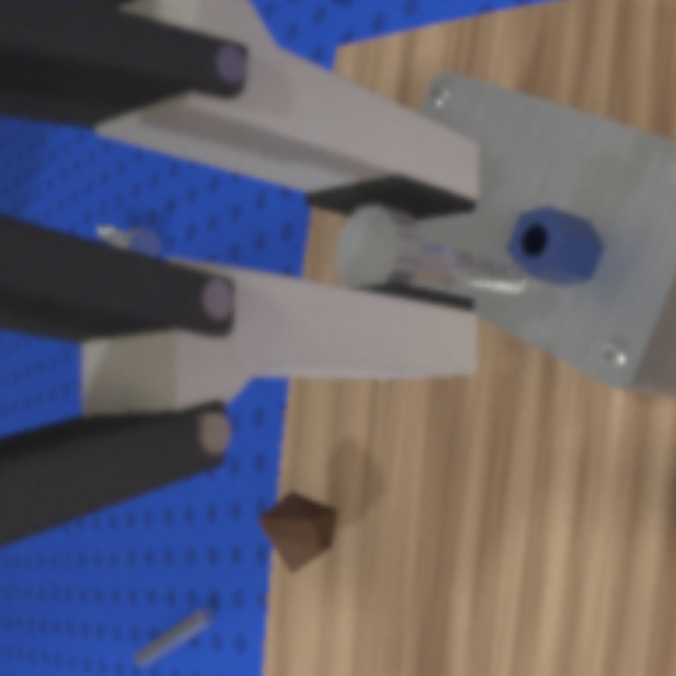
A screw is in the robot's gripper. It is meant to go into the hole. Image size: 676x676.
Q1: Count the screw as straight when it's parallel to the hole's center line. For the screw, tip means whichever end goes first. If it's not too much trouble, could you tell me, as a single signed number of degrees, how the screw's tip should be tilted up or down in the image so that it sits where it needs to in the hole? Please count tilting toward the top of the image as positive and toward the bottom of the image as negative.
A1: -2°
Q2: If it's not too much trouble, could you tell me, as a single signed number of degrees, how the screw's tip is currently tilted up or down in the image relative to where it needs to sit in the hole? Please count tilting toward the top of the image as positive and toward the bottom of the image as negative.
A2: +2°
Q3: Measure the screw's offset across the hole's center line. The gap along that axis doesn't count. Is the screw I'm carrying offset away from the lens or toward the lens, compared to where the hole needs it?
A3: It's offset toward the lens.
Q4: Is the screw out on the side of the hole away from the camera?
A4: No
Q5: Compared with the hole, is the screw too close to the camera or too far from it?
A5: Too close
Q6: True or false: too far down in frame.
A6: True
